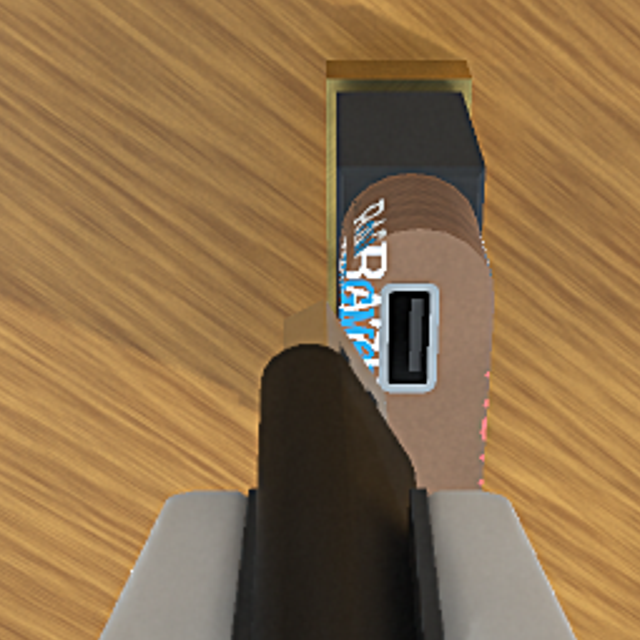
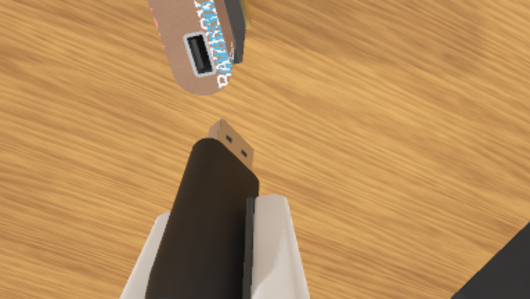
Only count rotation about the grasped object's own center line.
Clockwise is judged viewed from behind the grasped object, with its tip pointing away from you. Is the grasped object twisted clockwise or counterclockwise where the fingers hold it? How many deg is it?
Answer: counterclockwise, 29°

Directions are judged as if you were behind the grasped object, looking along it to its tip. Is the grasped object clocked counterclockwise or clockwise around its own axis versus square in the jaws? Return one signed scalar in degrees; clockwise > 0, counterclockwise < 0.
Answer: -29

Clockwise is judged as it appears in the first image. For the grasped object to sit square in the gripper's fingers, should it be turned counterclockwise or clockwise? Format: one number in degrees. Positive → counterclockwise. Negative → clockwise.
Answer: -29
